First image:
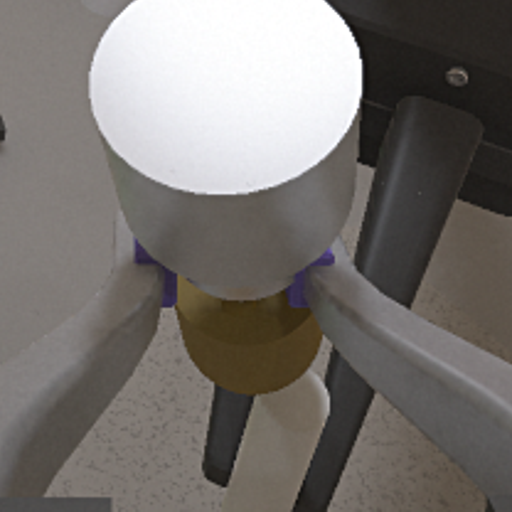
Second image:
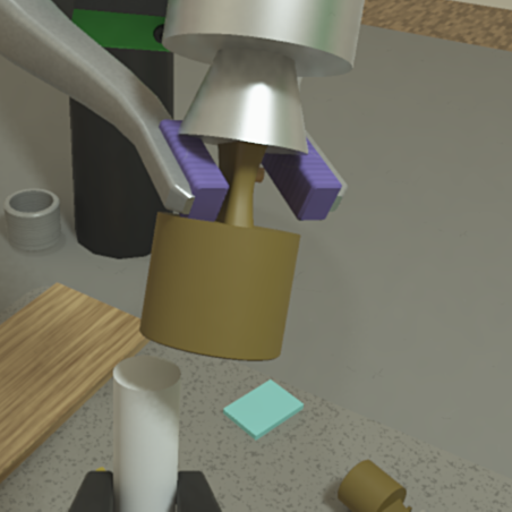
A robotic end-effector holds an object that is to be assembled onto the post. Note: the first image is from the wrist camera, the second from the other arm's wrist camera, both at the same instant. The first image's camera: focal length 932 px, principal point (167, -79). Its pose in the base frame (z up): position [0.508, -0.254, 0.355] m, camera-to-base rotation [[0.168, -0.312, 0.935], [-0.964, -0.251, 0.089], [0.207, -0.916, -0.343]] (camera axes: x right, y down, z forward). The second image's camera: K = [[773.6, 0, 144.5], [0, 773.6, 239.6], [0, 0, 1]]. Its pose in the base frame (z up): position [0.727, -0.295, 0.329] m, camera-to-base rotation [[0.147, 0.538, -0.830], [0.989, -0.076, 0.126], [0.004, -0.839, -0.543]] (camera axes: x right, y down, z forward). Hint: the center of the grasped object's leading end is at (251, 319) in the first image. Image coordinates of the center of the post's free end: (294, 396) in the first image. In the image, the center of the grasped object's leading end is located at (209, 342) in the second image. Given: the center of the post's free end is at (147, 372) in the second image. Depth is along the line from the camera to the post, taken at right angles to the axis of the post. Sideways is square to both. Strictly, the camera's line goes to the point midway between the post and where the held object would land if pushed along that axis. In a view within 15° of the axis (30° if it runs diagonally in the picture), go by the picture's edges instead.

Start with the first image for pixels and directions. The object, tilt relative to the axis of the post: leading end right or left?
Right
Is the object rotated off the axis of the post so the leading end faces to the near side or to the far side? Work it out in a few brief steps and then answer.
Leading end at (251, 319)
50 mm back along its center line: (233, 157)
If it were straight, that would be at (318, 86)
The difference has a component of 78.4 px to the near side
At about 5.08 px/mm, that's 78.4 / 5.08 = 15.4 mm
Its tail end leans asin(15.4 / 50) = 18° that way, so its leading end points to the far side
=> Far side
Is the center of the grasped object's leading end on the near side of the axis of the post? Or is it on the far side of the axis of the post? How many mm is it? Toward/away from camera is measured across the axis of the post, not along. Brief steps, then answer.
The first image: leading end at (251, 319), post at (294, 396)
The second image: leading end at (209, 342), post at (147, 372)
Let g be the gap along the axis, d the offset away from the first image's camera, and s the offset to the right in the first image
s ≈ -10.1 mm
In the first image it looks 7.7 mm out along the axis: 0.58 g + 0.82 d + 0.04 s = 7.7
In the second image it looks 5.0 mm out along the axis: 0.85 g - 0.53 d = 5.0
Solving: g = 8.4 mm, d = 4.0 mm
=> Far side, 4.0 mm
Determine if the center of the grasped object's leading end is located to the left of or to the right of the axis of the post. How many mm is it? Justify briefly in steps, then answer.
Leading end at (251, 319), post at (294, 396)
Gap along the axis ≈ 8.4 mm
Pushed straight on, it lands at (242, 351)
Its miss has a component of 63.4 px left
Scale that way ≈ 6.29 px/mm
Offset = 63.4 / 6.29 = 10.1 mm
=> Left, 10.1 mm
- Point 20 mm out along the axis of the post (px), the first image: (321, 317)
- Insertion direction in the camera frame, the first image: [-0.14, 0.85, 0.51]
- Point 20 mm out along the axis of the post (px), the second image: (149, 266)
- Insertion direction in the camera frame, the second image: [-0.01, 0.93, 0.37]
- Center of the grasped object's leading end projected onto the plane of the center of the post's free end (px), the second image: (206, 386)
